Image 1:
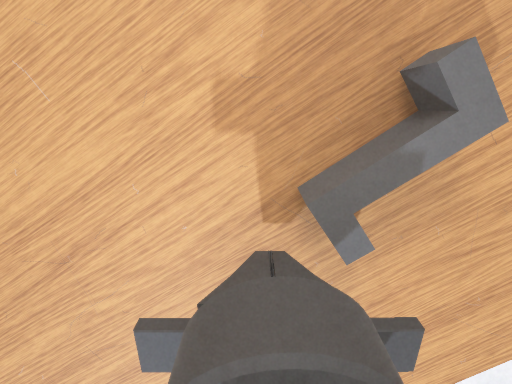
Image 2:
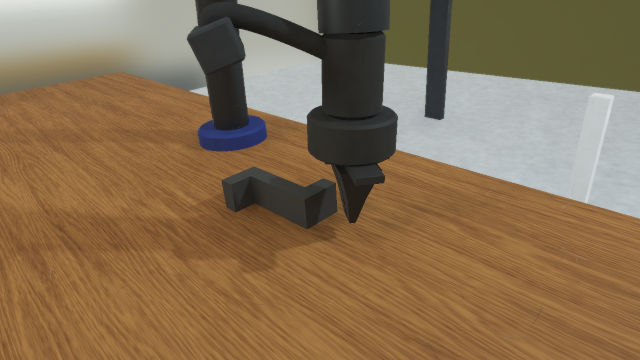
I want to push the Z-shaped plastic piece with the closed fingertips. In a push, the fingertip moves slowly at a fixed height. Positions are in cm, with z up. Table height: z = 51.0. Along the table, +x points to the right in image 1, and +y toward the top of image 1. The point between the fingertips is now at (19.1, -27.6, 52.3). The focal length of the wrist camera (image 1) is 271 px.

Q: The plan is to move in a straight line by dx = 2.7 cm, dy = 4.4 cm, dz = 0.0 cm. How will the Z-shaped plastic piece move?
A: It slides, and turns clockwise by about 10° (seen from above).

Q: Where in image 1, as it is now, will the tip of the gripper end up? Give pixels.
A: (326, 174)

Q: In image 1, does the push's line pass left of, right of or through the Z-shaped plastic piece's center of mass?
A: Left of it
